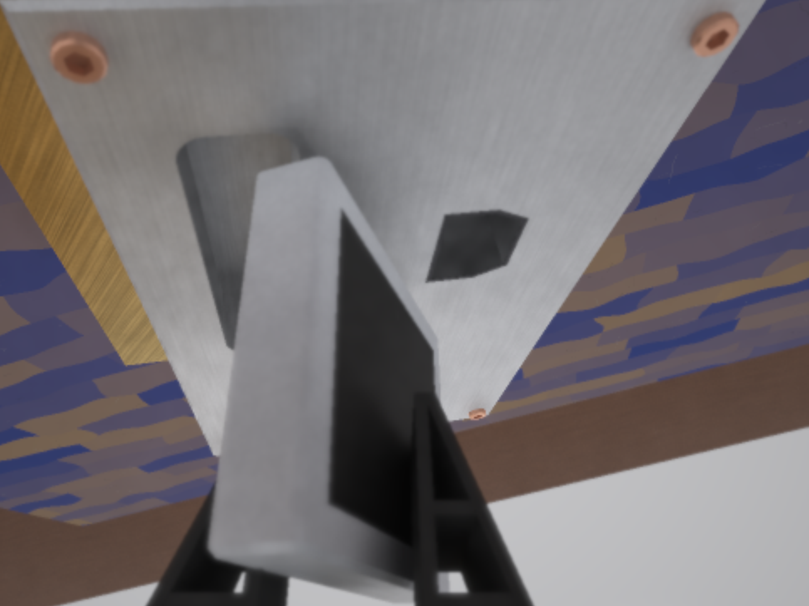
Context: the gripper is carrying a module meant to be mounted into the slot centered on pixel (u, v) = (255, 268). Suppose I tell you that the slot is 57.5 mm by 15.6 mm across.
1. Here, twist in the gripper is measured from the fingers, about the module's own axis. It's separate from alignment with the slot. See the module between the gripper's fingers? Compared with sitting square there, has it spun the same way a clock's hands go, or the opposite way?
It has spun the opposite way to a clock's hands, by 20°.
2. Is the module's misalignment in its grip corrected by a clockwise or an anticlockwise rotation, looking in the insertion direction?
Clockwise
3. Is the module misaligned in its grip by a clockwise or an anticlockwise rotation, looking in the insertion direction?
Anticlockwise
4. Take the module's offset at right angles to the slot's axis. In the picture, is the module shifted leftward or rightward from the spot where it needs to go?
It's shifted rightward.
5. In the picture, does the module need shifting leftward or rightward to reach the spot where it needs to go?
It needs shifting leftward.
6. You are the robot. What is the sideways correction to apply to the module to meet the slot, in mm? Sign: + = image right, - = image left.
-17 mm
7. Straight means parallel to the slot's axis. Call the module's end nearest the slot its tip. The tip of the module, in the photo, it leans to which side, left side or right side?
right
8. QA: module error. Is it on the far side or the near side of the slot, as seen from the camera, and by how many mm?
Near side, 3 mm
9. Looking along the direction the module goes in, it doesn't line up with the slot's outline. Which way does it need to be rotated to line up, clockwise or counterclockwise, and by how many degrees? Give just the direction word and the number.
clockwise 26
